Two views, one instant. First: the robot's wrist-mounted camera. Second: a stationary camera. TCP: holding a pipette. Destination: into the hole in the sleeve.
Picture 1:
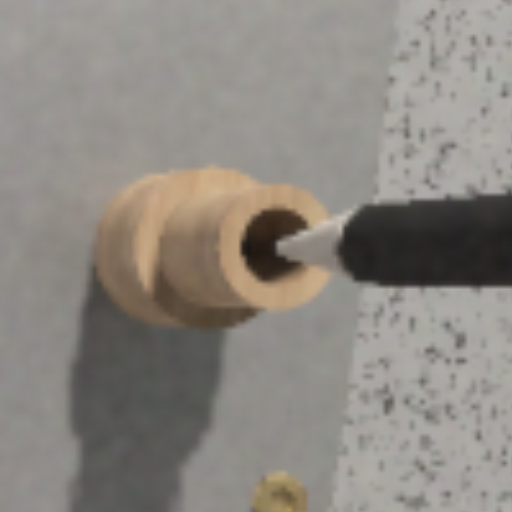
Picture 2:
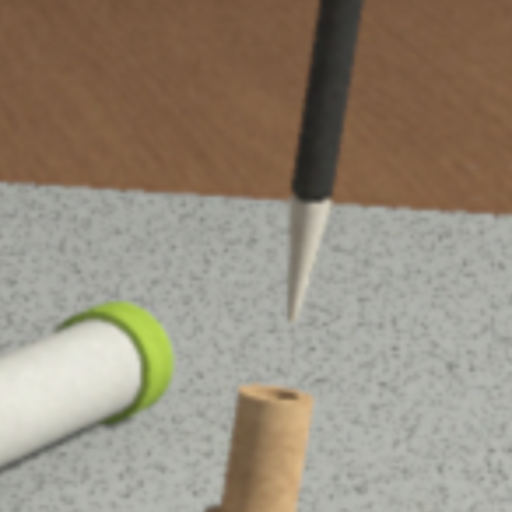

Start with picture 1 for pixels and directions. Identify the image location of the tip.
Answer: (283,248)
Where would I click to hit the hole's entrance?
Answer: (278,246)
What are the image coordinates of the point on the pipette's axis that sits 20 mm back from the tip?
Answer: (394,243)
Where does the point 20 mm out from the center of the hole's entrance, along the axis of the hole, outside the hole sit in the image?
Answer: (369,244)
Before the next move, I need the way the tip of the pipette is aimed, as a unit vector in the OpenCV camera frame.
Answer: [-0.11, 0.04, 0.99]
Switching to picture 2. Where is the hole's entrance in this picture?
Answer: (276,393)
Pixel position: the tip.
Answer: (291,320)
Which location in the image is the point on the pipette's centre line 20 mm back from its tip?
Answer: (314,171)
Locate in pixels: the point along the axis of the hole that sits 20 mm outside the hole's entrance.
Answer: (300,244)
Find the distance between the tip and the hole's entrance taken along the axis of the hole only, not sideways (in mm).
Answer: 9.4
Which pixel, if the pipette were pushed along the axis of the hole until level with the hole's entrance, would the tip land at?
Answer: (280,390)
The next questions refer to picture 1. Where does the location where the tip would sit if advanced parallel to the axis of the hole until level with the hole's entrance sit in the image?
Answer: (244,249)
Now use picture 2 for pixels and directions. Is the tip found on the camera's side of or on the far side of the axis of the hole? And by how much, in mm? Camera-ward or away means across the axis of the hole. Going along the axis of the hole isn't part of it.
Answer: 2.8 mm to the far side
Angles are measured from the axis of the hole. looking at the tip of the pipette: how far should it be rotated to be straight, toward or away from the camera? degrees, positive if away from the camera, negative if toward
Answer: -3°
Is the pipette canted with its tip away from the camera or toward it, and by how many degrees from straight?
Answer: Tip away from the camera, 3°
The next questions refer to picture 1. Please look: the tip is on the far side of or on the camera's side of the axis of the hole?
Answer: camera's side
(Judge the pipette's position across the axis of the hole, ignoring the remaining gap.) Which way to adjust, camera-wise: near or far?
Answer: Far.
